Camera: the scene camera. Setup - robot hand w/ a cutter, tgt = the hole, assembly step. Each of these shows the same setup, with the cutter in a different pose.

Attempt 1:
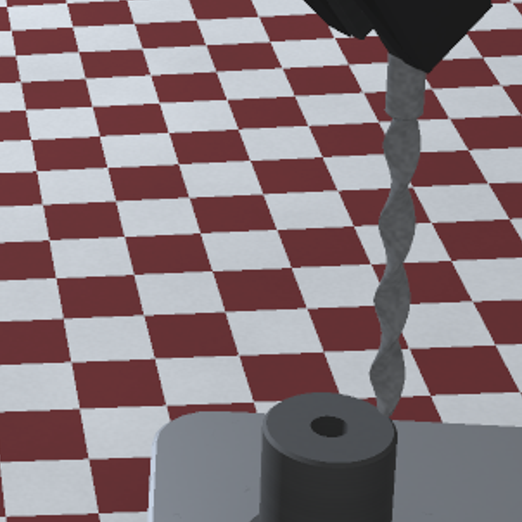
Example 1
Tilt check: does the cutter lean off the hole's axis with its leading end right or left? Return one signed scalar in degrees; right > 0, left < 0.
0

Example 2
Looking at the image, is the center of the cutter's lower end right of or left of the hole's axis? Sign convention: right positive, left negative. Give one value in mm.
5.5

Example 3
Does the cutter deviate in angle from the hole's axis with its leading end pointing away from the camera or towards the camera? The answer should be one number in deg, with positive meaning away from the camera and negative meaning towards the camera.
0

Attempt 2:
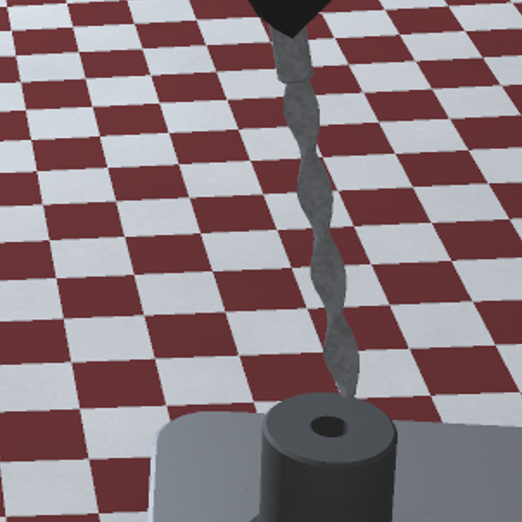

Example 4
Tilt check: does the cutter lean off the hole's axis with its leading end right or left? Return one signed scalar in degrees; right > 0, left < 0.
11

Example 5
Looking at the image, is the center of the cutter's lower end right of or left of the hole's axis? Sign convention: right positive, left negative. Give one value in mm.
1.6

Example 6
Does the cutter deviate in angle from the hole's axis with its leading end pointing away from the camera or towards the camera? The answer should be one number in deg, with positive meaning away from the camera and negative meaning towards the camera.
-12

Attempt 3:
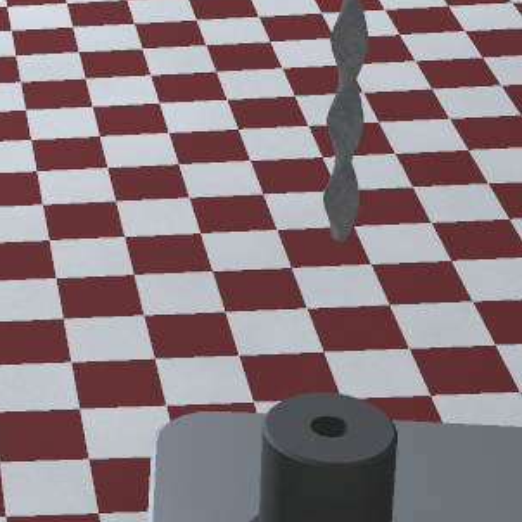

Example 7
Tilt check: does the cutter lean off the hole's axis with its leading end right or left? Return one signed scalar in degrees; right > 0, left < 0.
0

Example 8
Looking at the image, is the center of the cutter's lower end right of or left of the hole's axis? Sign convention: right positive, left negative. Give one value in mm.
0.0

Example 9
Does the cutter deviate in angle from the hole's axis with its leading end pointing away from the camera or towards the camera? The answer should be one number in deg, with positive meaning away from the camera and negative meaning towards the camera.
0

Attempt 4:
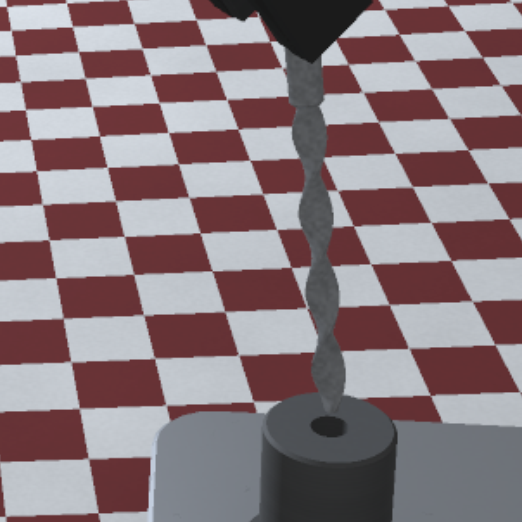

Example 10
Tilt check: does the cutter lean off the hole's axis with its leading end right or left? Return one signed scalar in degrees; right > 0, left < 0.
7

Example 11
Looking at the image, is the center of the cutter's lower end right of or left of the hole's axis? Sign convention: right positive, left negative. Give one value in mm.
0.1

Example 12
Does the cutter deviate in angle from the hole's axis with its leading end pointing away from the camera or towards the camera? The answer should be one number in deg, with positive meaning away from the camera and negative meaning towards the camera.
-10

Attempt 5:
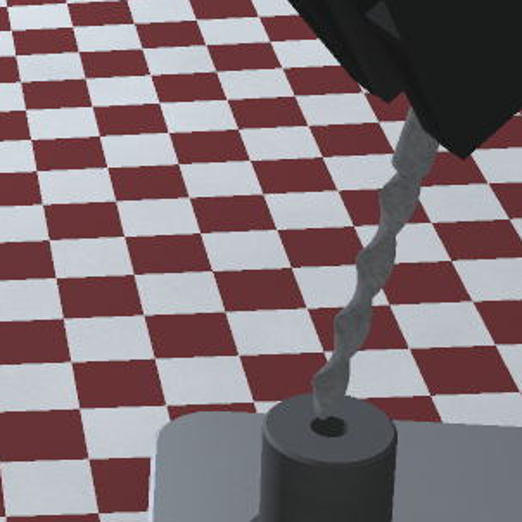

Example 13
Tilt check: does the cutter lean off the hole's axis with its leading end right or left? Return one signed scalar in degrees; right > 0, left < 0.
-12

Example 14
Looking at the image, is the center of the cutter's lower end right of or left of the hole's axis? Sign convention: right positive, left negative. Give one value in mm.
-0.9

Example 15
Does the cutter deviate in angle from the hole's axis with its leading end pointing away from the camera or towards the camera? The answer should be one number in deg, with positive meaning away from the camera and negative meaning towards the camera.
13

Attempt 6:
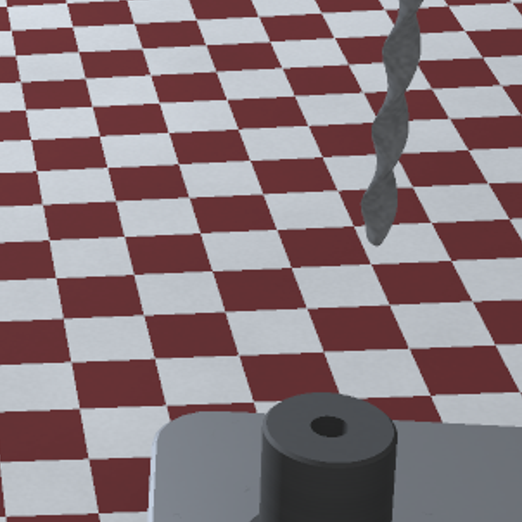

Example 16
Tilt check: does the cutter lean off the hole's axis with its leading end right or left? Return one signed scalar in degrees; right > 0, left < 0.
-4

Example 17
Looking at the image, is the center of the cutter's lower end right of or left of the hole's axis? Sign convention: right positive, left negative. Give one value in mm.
3.4

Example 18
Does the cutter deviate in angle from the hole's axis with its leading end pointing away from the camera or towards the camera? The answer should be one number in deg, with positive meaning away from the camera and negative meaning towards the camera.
4

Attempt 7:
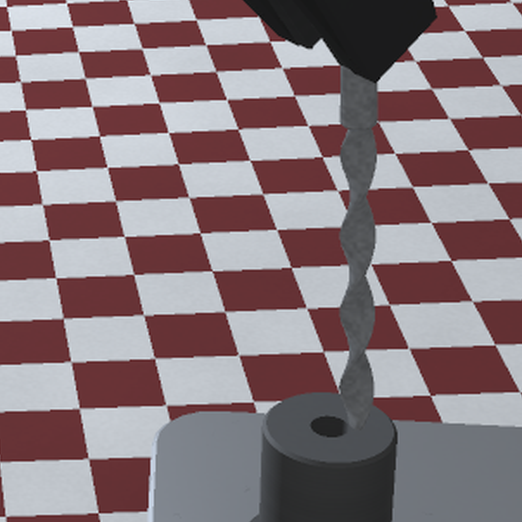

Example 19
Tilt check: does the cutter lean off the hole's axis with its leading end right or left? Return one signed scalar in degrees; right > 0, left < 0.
2

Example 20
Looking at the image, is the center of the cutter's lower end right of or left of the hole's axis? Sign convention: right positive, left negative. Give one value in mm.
2.7

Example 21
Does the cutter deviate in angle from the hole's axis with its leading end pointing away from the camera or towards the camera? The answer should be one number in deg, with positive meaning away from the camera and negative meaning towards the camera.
-3

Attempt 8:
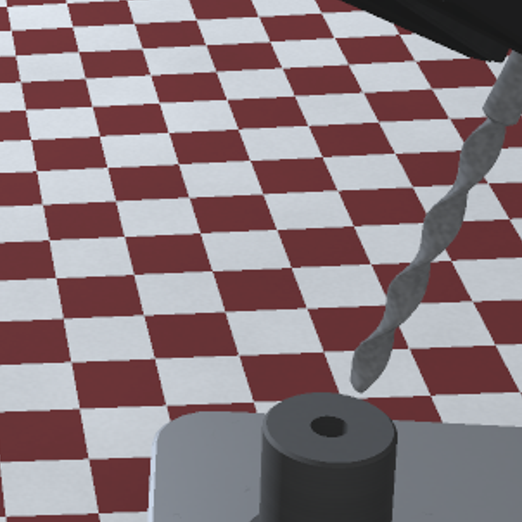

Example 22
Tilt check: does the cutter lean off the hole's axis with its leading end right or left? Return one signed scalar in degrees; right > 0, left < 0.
-20

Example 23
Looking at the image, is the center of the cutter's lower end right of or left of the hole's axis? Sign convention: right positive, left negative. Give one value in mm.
2.6
